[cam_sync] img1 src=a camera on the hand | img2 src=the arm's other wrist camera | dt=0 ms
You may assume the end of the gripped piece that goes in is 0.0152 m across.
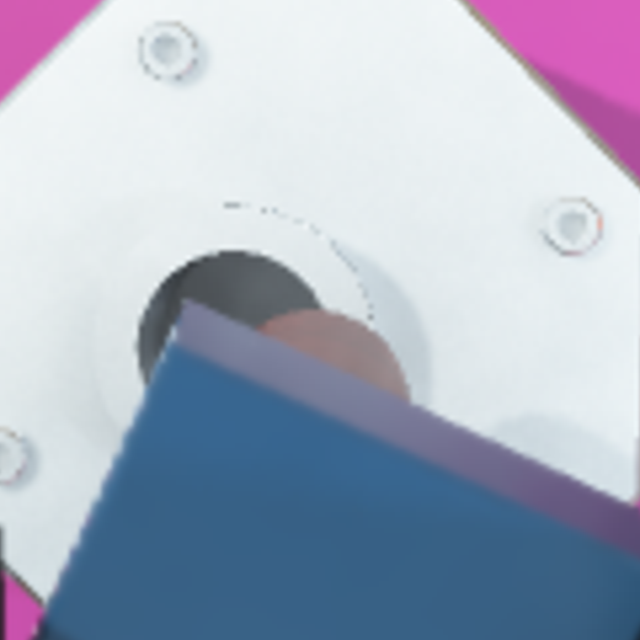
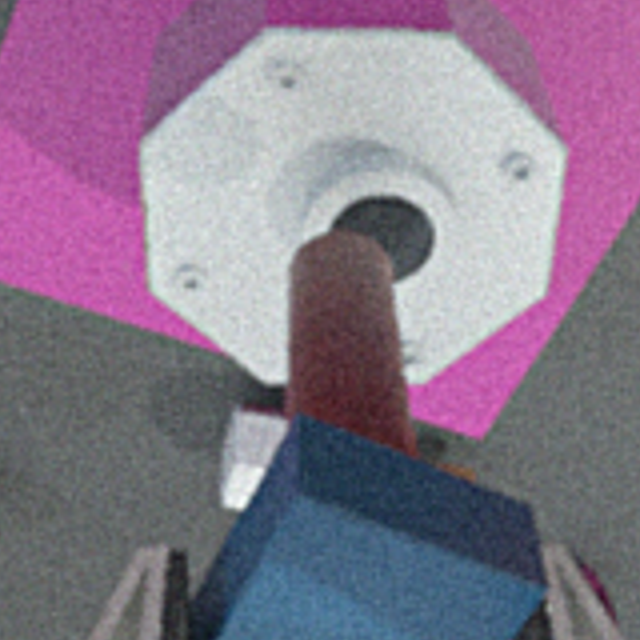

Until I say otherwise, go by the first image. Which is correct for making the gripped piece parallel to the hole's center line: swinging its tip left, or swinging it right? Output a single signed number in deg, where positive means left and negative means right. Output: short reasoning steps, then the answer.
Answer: Tip at (313, 403)
50 mm back along its center line: (310, 566)
If it were straight, that would be at (301, 472)
The difference has a component of 9.0 px right
At about 16.87 px/mm, that's 9.0 / 16.87 = 0.5 mm
Its rear end leans asin(0.5 / 50) = 1° that way, so its tip points left
Answer: -1
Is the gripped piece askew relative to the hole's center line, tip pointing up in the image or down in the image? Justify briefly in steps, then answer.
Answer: Tip at (313, 403)
50 mm back along its center line: (310, 566)
If it were straight, that would be at (301, 472)
The difference has a component of 95.1 px down in the image
At about 16.74 px/mm, that's 95.1 / 16.74 = 5.7 mm
Its rear end leans asin(5.7 / 50) = 7° that way, so its tip points up in the image
Answer: Up
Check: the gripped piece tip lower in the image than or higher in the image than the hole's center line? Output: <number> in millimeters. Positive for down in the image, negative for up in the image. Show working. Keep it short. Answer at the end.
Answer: Tip at (313, 403), hole at (234, 348)
Gap along the axis ≈ 15.2 mm
Pushed straight in, it lands at (316, 389)
Its miss has a component of 40.9 px down in the image
Scale that way ≈ 11.63 px/mm
Offset = 40.9 / 11.63 = 3.5 mm
Answer: 3.5
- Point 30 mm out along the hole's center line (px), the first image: (214, 372)
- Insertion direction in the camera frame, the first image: [0.01, -0.10, 0.99]
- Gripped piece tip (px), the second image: (339, 278)
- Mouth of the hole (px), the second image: (381, 240)
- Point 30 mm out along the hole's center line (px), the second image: (395, 361)
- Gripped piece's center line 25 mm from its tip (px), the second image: (345, 370)
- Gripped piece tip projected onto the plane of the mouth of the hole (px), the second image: (335, 221)
